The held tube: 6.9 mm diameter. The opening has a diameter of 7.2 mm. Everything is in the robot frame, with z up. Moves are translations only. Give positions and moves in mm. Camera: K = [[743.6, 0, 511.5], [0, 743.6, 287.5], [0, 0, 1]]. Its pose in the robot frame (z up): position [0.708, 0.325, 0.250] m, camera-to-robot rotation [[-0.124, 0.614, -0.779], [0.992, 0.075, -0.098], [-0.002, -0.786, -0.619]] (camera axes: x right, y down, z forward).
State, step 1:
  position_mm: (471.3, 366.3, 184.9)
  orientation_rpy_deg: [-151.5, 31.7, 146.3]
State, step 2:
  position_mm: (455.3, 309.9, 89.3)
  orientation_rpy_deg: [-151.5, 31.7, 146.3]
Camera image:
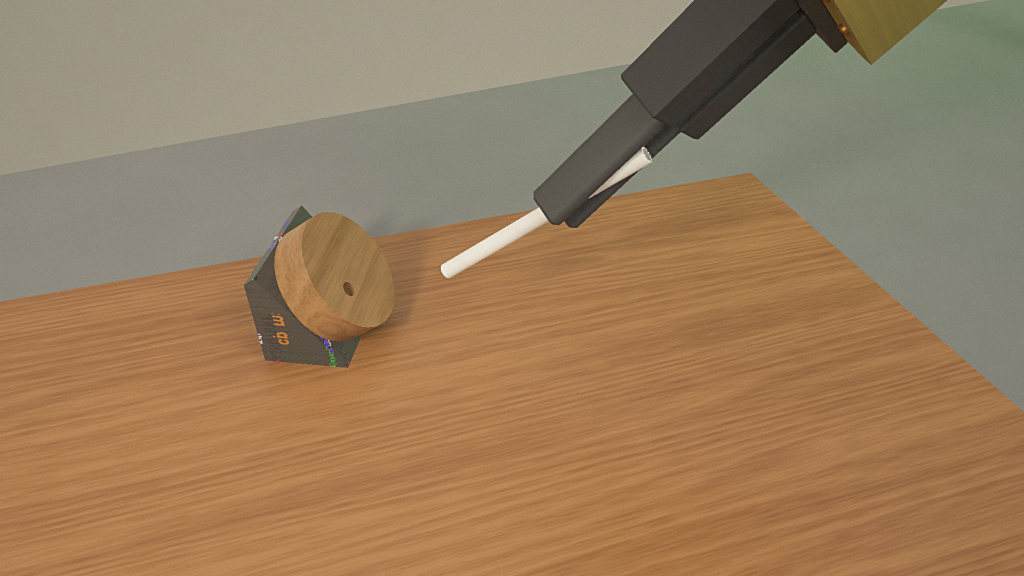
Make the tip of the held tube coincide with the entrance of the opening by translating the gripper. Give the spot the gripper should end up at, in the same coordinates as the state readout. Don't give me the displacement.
(448.7, 260.6, 69.4)
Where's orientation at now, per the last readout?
[-151.5, 31.7, 146.3]
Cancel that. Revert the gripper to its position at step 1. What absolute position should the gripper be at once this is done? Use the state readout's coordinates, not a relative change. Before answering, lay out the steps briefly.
Now at (455.3, 309.9, 89.3)
Move by (16.0, 56.4, 95.6)
x: 455.3 + 16.0 = 471.3
y: 309.9 + 56.4 = 366.3
z: 89.3 + 95.6 = 184.9
Final answer: (471.3, 366.3, 184.9)
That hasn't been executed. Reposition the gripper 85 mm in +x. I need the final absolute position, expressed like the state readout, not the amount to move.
(540.3, 309.9, 89.3)
